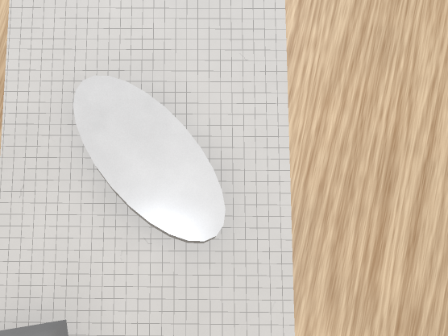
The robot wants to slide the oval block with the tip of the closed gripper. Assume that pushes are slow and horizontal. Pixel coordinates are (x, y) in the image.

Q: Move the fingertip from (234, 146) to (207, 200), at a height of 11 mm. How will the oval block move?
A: It slides, and turns clockwise by about 15° (seen from above).
